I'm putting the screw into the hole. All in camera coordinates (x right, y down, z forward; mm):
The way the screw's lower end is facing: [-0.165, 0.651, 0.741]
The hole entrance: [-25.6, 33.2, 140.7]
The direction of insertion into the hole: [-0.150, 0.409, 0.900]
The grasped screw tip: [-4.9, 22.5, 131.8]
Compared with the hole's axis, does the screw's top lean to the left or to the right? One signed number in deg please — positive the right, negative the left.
1
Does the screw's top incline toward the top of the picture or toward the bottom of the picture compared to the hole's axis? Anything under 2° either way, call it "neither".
Up
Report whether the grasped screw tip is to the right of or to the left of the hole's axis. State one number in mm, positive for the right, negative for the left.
18.6
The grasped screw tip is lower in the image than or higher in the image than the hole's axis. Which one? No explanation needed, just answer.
Higher
